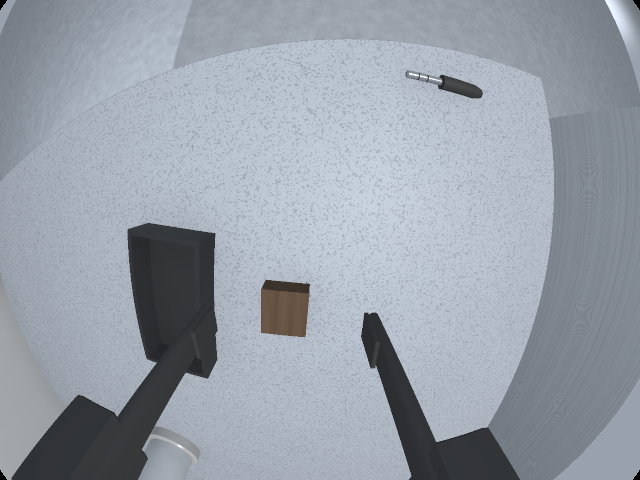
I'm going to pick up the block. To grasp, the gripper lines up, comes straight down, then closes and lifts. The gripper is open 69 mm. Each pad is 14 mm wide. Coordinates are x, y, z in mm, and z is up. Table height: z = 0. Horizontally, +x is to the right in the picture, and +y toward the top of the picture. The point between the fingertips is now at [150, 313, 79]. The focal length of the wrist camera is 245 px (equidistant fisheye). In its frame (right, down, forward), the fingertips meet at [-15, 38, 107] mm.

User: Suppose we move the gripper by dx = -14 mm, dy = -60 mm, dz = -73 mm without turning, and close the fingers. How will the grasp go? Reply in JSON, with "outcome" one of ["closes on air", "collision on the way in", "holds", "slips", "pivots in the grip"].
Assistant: {"outcome": "closes on air"}

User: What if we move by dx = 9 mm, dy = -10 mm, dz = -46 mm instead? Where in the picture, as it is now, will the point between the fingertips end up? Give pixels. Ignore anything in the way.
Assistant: [309, 297]

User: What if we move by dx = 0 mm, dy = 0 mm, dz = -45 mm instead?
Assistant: [294, 285]

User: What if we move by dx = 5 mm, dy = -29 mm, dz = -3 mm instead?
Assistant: [301, 366]

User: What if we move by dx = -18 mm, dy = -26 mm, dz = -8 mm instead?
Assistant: [259, 354]

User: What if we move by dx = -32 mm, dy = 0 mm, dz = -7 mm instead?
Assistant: [225, 313]

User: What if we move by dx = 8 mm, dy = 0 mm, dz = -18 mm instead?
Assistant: [305, 305]

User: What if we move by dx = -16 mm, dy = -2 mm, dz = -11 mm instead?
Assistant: [258, 314]

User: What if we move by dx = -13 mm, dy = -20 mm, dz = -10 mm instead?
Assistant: [267, 344]
